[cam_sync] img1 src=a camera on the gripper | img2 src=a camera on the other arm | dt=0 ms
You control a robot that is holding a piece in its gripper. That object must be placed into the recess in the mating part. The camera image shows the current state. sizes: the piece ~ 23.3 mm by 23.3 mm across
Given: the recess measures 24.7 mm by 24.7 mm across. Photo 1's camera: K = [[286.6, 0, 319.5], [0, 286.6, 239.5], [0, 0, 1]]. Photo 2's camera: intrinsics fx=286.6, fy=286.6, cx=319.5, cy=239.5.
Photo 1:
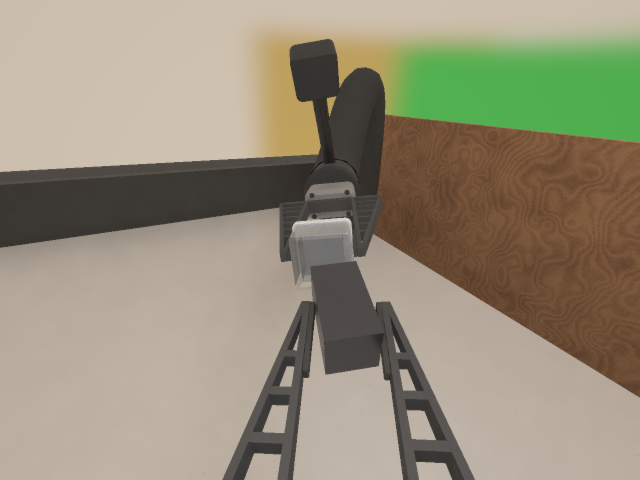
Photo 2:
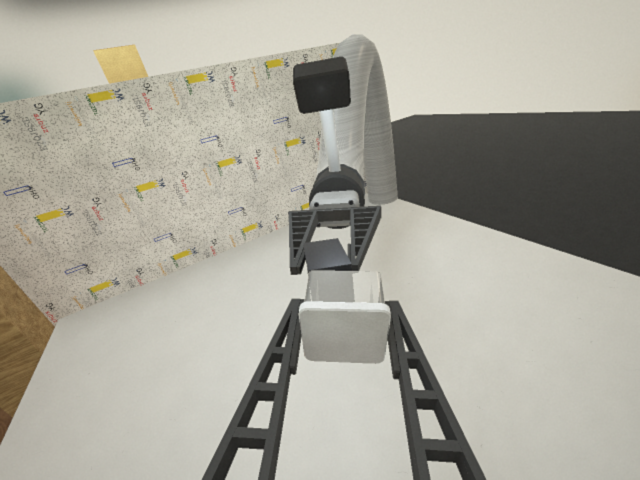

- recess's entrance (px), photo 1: (321, 263)
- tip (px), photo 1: (333, 280)
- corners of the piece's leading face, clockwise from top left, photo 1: (310, 266), (356, 260), (354, 293), (312, 298)
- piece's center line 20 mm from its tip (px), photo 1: (341, 309)
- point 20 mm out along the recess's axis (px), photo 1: (318, 280)
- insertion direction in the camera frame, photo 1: [0.07, -0.35, 0.93]
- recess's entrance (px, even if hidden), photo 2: (344, 295)
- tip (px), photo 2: (332, 286)
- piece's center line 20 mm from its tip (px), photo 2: (327, 271)
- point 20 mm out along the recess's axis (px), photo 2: (344, 268)
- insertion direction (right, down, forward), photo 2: [-0.07, 0.58, -0.81]
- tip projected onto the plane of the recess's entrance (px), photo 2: (331, 302)
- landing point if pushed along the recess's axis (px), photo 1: (334, 270)
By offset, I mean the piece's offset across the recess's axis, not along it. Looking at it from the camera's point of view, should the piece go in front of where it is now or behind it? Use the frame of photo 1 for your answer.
front
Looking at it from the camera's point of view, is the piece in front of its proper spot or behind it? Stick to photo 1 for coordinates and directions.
behind
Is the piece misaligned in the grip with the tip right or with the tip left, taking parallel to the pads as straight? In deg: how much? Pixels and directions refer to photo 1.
left, 12°
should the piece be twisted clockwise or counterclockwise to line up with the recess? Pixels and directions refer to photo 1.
counterclockwise
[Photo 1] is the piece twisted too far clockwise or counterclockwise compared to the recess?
clockwise
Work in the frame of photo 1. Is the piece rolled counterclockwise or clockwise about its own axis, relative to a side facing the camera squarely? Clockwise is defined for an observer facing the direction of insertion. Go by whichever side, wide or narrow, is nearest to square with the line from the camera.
clockwise
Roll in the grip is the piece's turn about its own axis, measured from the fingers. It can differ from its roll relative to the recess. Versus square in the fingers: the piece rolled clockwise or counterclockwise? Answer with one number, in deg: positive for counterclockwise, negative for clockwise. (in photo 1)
-2
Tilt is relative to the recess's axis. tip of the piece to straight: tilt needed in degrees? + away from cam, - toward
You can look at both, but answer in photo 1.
+14°
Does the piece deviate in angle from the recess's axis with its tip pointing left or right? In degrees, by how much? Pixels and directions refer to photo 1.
left, 14°
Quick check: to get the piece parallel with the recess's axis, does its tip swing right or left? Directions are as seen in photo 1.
right
